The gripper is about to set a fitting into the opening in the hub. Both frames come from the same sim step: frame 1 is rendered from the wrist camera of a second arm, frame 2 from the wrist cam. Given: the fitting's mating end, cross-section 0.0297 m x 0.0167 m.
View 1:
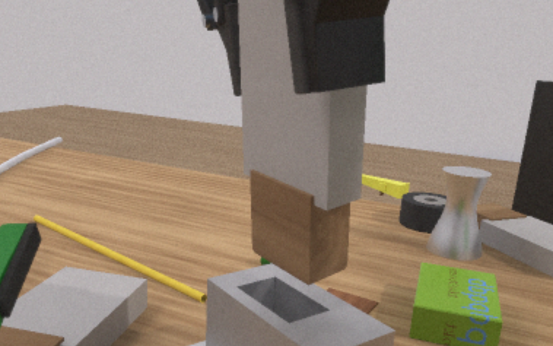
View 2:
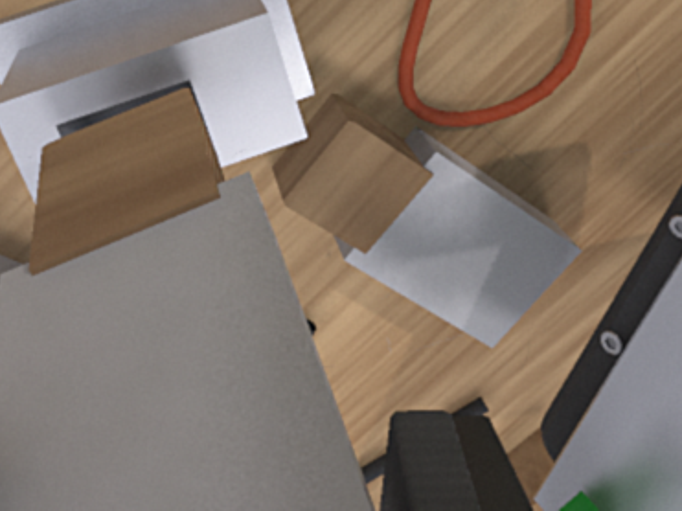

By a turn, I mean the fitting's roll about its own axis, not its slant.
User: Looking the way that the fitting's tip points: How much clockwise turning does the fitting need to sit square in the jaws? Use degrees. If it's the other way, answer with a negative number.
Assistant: 17
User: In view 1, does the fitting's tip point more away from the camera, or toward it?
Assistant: away
